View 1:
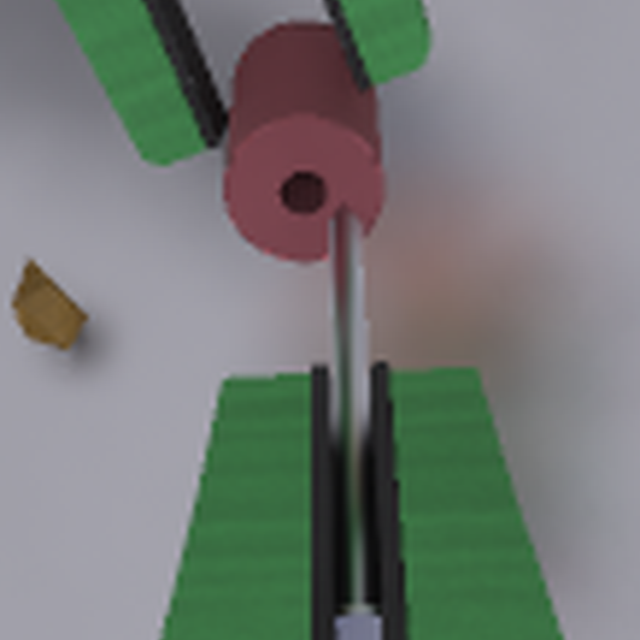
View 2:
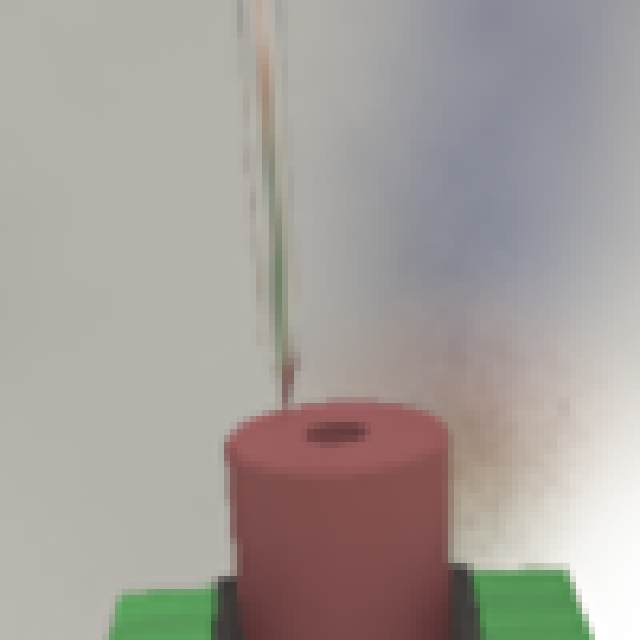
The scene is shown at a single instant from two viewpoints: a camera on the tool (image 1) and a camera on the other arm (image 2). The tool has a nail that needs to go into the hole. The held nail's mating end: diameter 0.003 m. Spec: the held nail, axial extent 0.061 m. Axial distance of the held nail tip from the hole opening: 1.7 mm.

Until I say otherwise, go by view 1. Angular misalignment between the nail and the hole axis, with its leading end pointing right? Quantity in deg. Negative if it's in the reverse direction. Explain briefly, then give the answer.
Leading end at (343, 204)
50 mm back along its center line: (356, 543)
If it were straight, that would be at (356, 543)
The difference has a component of 0.0 px right
At about 14.32 px/mm, that's 0.0 / 14.32 = 0.0 mm
Its rear end leans asin(0.0 / 50) = 0° that way
So: 0
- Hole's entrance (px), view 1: (304, 193)
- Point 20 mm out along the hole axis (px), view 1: (303, 303)
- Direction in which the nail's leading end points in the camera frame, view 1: [-0.02, -0.59, 0.81]
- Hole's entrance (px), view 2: (336, 432)
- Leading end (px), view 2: (285, 404)
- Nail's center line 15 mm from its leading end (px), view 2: (271, 180)
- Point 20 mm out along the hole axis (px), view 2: (320, 128)
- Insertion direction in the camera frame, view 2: [0.05, 0.89, 0.45]
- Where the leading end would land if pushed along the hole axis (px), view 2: (287, 428)
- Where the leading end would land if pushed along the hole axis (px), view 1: (343, 195)
